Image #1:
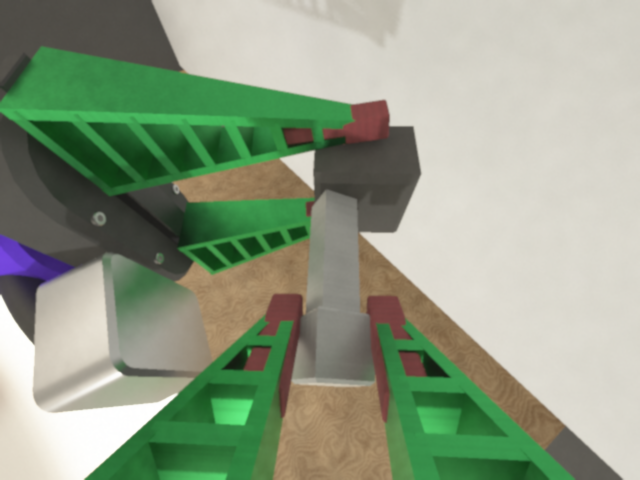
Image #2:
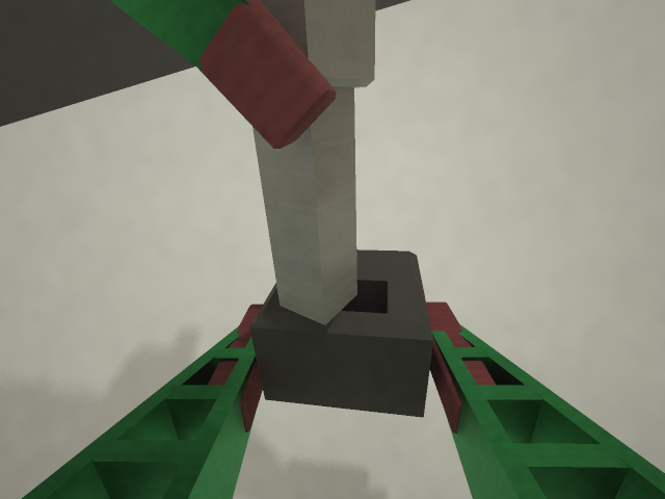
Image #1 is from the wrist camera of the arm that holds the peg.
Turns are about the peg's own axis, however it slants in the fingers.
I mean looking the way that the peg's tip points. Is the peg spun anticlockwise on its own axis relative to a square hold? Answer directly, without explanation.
No

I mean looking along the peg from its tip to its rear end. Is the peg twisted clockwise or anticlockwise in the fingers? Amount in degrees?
28° anticlockwise
